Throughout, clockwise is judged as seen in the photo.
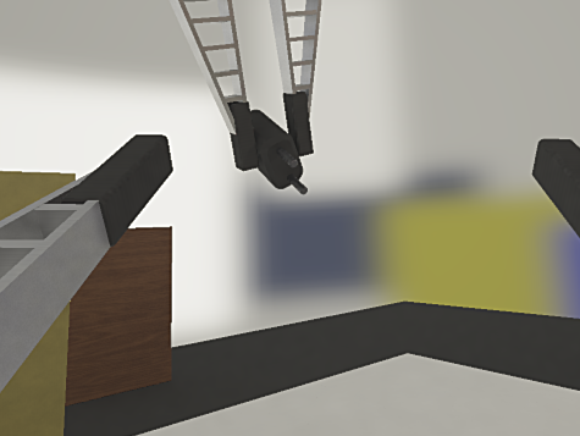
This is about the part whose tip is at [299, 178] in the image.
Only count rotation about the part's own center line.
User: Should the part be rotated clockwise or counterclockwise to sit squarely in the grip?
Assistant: Clockwise
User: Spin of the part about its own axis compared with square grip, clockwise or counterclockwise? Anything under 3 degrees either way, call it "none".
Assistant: Counterclockwise
